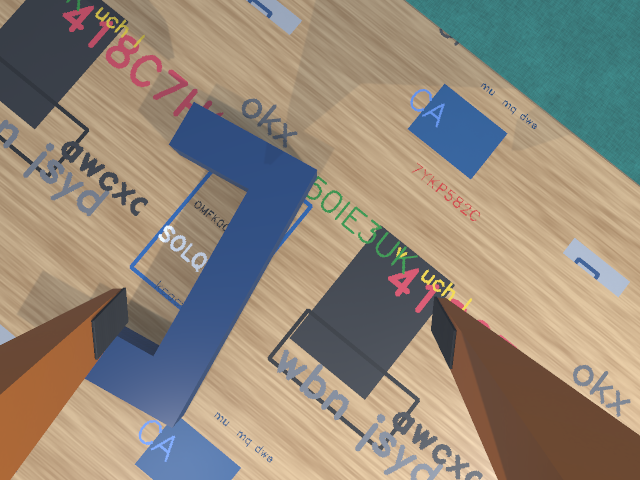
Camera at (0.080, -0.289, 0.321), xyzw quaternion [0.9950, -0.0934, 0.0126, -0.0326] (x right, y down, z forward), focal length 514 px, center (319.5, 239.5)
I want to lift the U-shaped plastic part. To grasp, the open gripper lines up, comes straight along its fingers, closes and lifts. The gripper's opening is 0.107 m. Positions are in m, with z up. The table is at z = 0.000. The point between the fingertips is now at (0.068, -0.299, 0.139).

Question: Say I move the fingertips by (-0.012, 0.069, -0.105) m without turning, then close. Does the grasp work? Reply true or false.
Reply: false

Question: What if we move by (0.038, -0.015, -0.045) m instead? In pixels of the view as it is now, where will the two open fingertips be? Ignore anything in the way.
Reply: (255, 315) and (498, 322)

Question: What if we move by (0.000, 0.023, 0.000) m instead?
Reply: (116, 240) and (419, 249)

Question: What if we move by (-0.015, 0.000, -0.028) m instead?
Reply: (113, 307) and (378, 315)

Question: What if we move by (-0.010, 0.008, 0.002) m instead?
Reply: (94, 287) and (402, 296)

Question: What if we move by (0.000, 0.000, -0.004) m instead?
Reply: (131, 304) and (429, 312)

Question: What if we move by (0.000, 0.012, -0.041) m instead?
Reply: (156, 270) and (404, 278)

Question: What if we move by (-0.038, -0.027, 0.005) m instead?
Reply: (21, 406) and (341, 414)

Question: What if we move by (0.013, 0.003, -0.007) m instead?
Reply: (168, 288) and (460, 297)
